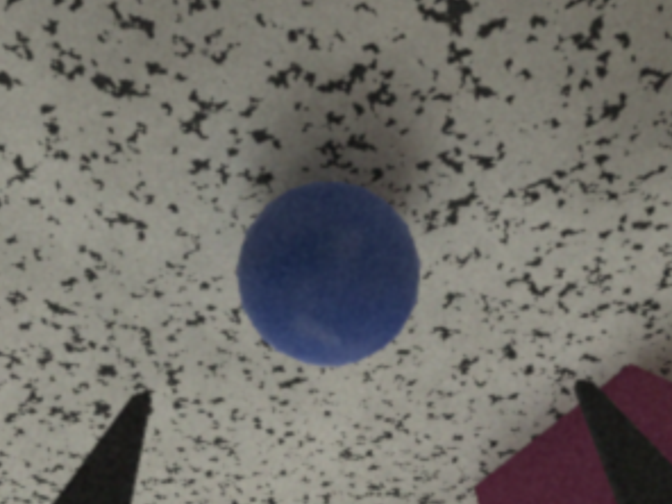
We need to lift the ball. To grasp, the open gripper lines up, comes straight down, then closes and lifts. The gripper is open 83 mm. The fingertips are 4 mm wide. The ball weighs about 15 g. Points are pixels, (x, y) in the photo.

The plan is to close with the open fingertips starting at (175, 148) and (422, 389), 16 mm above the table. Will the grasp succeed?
Yes.
